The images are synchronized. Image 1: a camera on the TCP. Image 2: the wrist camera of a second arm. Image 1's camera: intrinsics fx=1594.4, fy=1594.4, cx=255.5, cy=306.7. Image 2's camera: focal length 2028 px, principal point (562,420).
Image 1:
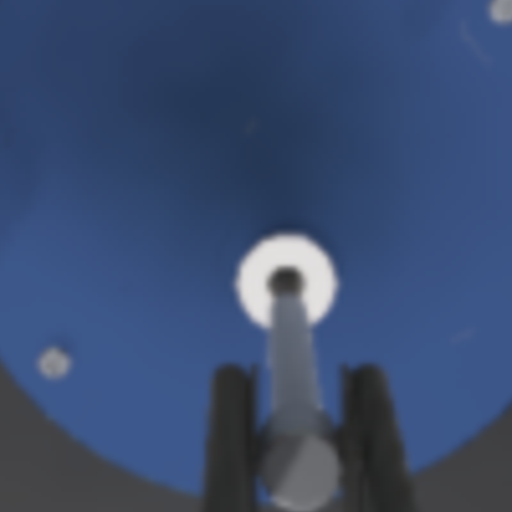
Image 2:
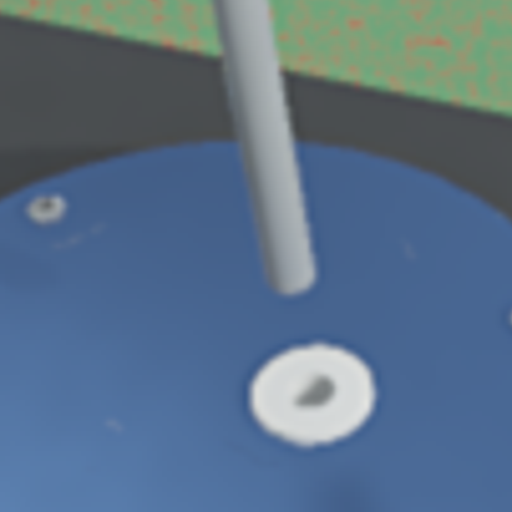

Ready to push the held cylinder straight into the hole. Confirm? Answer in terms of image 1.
Yes. It's lined up and straight, so guide it straight in.
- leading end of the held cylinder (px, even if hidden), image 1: (288,312)
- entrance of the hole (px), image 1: (286,284)
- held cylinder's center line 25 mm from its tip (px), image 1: (291,353)
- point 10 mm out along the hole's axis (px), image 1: (287,297)
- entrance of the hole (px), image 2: (311,390)
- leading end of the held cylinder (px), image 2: (290,279)
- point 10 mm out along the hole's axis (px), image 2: (301,338)
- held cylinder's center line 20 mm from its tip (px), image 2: (268,157)
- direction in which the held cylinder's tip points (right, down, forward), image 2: [0.03, 0.66, 0.75]
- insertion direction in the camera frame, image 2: [0.04, 0.66, 0.75]
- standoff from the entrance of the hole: 21 mm
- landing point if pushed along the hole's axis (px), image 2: (312,391)
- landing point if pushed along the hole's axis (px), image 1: (285,285)
